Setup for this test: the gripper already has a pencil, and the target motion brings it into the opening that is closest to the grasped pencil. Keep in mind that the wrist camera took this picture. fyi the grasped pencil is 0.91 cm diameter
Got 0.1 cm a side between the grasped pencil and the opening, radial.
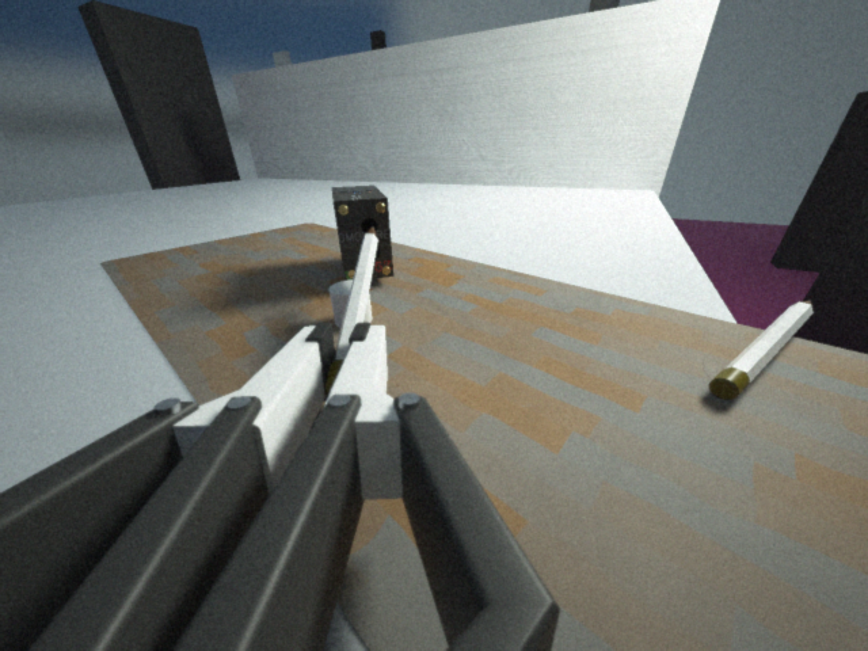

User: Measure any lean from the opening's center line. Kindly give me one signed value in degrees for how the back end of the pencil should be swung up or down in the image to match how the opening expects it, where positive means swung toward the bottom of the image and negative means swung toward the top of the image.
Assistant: -13°

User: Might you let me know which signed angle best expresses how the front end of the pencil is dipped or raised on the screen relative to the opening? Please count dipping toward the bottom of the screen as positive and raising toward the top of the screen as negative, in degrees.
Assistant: -13°

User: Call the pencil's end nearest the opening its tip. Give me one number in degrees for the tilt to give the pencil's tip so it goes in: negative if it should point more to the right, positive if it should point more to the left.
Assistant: +12°

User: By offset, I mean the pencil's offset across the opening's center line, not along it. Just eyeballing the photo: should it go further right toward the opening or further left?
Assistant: It should go further left.
